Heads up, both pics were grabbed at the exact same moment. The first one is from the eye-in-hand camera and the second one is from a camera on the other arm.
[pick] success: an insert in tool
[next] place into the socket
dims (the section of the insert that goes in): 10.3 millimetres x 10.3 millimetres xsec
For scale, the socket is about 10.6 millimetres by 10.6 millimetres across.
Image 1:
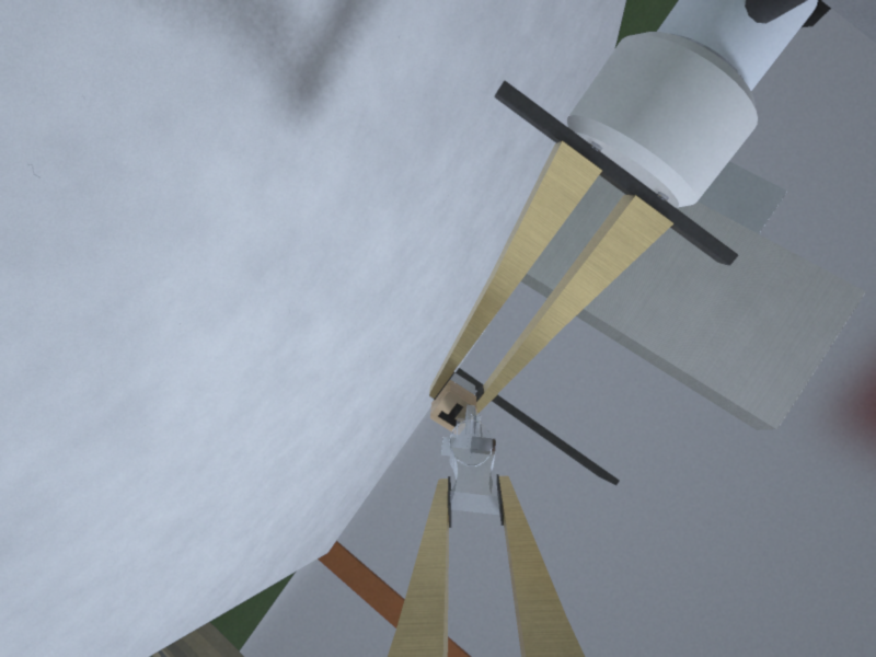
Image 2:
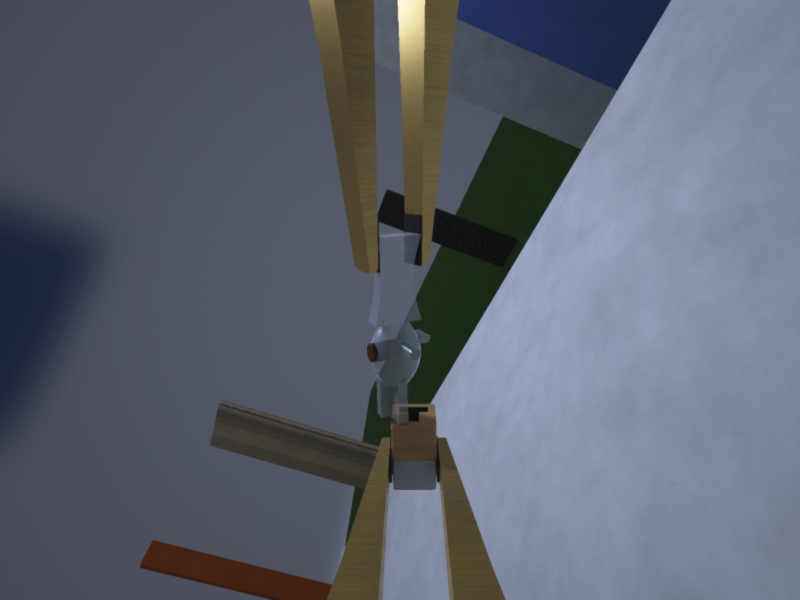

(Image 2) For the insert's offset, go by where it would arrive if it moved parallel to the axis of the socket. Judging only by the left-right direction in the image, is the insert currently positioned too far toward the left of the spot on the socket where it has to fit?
Yes

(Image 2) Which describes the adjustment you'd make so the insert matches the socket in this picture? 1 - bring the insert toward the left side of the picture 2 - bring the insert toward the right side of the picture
2

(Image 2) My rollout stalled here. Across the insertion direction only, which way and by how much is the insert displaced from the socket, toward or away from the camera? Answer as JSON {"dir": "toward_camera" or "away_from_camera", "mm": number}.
{"dir": "toward_camera", "mm": 3.8}

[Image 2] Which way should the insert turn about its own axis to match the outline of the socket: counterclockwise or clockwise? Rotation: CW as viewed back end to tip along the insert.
Clockwise
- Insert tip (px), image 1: [469, 415]
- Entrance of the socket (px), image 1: [453, 413]
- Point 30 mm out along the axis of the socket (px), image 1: [453, 447]
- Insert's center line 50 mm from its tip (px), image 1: [473, 478]
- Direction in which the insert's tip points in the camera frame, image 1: [0.03, -0.29, 0.96]
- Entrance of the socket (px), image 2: [413, 414]
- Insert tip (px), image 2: [396, 416]
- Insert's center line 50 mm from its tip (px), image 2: [393, 278]
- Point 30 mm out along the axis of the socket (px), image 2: [412, 335]
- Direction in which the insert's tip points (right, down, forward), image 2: [0.02, 0.97, 0.26]
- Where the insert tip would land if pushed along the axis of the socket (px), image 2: [396, 419]
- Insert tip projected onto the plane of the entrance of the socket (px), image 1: [469, 414]
